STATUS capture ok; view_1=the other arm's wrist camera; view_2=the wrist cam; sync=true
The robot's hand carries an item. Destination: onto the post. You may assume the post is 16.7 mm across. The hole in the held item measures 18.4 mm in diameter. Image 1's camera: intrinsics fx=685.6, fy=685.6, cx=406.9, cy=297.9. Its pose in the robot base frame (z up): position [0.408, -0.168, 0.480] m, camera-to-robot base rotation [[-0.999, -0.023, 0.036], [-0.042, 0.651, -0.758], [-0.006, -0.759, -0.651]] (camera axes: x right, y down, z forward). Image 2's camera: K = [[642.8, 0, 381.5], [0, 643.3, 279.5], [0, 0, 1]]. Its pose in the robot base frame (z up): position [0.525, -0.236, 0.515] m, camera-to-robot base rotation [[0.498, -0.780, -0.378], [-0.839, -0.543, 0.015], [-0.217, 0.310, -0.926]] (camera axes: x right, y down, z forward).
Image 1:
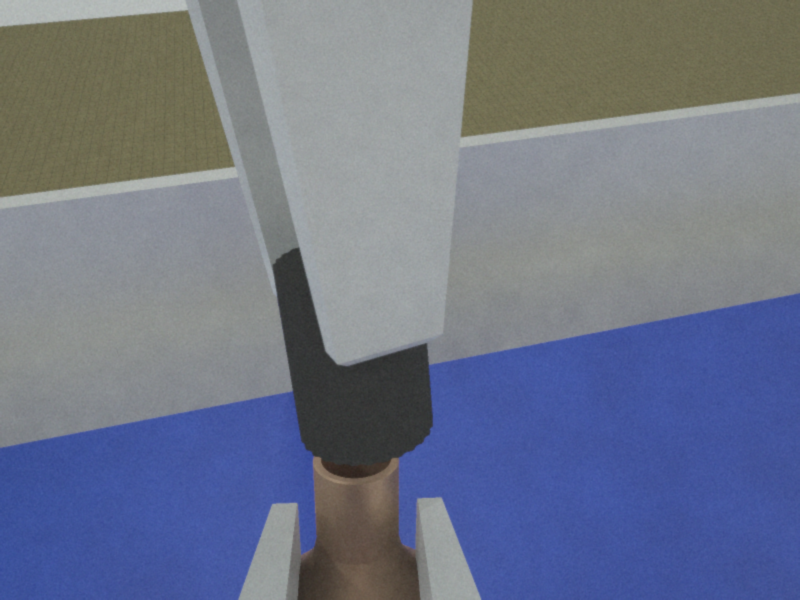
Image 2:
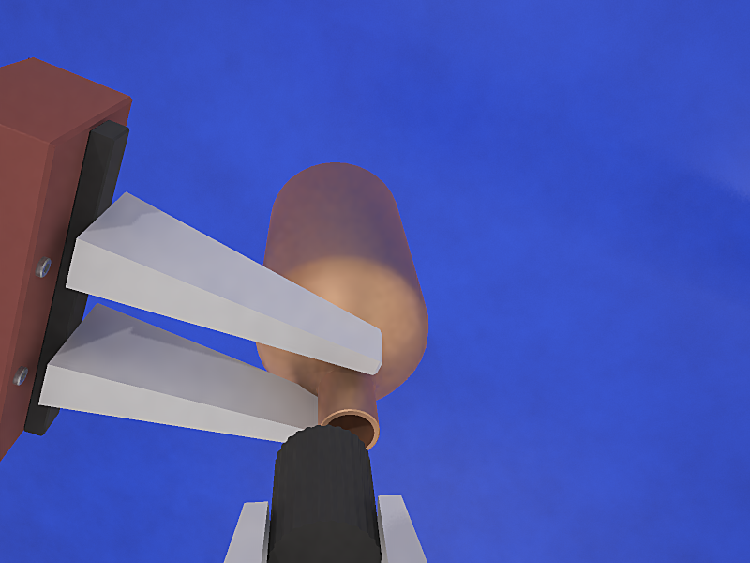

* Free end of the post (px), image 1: (356, 457)
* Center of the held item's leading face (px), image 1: (367, 425)
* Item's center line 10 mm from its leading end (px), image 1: (361, 376)
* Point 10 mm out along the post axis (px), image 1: (355, 412)
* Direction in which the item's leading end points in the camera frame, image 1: [0.08, 0.92, 0.38]
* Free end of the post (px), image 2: (349, 434)
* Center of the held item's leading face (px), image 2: (322, 464)
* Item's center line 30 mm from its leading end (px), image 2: (324, 557)
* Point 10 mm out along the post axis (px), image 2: (350, 461)
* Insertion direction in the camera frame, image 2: [-0.09, -0.48, 0.87]
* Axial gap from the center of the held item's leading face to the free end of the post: 11.1 mm
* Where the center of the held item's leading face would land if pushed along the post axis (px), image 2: (322, 433)
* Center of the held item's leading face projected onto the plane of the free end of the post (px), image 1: (367, 477)

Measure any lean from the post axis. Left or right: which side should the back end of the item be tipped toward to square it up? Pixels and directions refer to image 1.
Right

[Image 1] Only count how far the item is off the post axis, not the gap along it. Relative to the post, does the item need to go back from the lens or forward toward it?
Back from the lens, 6.8 mm.

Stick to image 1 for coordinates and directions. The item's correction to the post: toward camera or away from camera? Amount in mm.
Away from camera, 6.8 mm.

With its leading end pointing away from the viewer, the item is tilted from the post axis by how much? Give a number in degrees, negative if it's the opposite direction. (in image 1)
2

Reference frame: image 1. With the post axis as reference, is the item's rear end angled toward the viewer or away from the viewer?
Toward
